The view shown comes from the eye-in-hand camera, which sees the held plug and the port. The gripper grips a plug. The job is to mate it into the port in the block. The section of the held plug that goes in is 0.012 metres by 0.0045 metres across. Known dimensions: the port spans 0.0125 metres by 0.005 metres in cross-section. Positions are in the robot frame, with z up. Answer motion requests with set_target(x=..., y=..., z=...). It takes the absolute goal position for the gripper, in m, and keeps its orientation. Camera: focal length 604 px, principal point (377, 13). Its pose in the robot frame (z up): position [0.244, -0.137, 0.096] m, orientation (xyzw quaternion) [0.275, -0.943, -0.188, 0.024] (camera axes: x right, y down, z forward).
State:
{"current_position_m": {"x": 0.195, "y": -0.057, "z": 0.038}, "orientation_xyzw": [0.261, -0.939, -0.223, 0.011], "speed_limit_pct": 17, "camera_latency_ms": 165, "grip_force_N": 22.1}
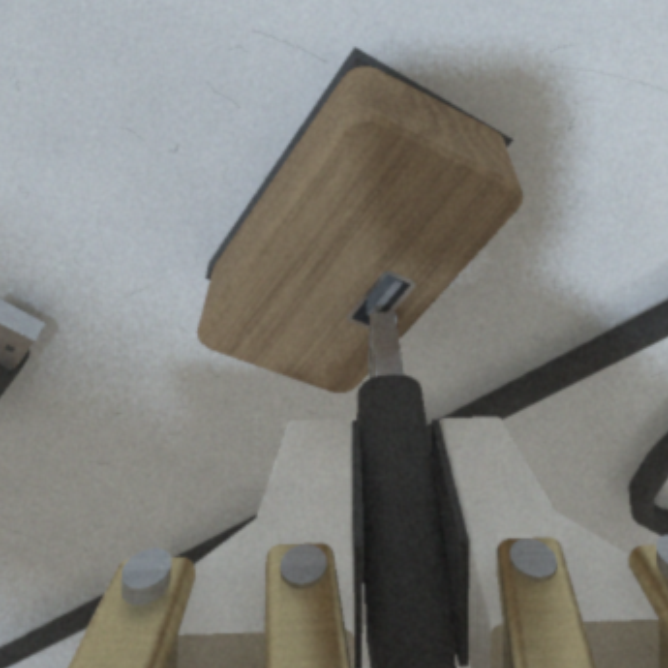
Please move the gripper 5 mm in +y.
set_target(x=0.195, y=-0.052, z=0.038)
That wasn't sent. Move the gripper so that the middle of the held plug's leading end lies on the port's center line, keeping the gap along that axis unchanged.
set_target(x=0.197, y=-0.061, z=0.038)
